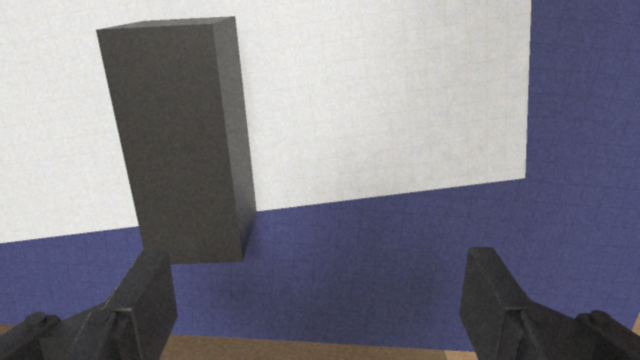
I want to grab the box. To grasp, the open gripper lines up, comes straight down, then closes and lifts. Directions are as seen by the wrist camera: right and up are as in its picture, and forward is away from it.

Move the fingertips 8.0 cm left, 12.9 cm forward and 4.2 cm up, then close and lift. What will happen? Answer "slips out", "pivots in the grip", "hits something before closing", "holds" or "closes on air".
holds

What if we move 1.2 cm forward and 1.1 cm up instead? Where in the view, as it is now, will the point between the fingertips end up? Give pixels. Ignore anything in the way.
(318, 243)

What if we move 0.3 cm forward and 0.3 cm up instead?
(318, 271)

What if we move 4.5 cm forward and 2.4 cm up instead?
(318, 202)

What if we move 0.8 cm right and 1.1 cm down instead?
(343, 318)
